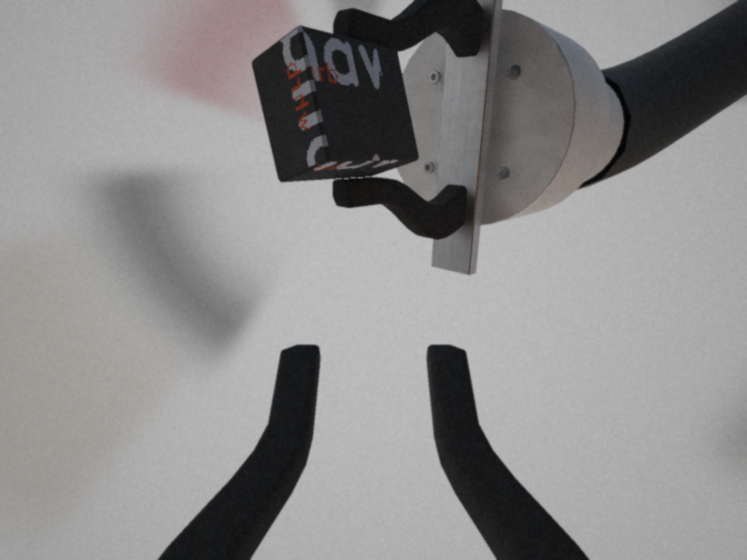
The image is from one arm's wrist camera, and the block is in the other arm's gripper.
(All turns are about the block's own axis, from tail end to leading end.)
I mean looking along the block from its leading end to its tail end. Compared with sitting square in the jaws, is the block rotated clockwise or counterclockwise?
Counterclockwise
